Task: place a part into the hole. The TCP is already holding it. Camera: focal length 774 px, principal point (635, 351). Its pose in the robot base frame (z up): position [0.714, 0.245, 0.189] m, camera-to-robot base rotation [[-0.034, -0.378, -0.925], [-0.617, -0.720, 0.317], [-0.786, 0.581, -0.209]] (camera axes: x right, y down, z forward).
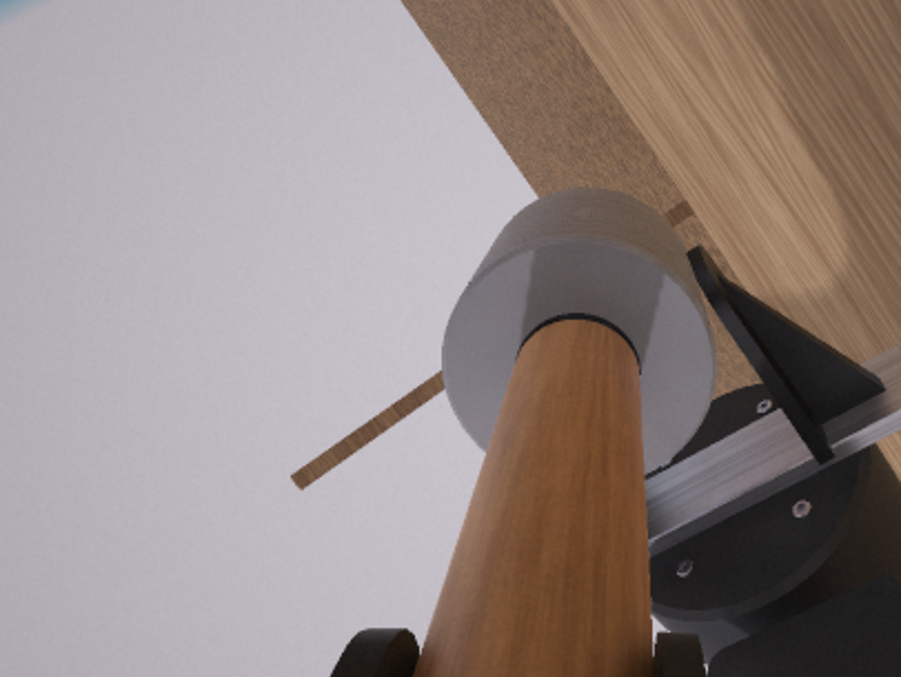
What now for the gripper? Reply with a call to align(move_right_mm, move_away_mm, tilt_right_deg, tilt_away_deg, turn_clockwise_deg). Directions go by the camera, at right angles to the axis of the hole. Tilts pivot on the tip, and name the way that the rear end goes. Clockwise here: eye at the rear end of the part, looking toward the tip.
align(0.0, 0.0, 0, 0, 0)

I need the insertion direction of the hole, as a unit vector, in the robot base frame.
[-0.71, 0.58, -0.40]

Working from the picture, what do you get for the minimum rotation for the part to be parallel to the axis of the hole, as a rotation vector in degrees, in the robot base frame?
[0, 0, 0]

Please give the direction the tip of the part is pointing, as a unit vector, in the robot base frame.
[-0.71, 0.58, -0.40]

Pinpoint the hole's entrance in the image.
(577, 372)

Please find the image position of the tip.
(577, 374)

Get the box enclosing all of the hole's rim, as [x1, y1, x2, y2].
[514, 313, 640, 428]

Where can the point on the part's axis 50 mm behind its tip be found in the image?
(556, 532)

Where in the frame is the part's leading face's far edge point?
(571, 421)

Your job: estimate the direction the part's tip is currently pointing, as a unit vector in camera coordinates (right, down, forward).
[-0.01, -0.38, 0.93]

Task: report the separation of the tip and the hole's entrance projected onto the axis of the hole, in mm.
1.0 mm

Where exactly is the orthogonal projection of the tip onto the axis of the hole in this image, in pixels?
(577, 374)

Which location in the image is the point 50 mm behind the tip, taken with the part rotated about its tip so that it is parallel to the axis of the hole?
(556, 532)

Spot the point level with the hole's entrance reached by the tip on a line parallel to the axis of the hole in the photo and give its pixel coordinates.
(577, 372)

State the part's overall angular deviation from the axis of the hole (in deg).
0 deg
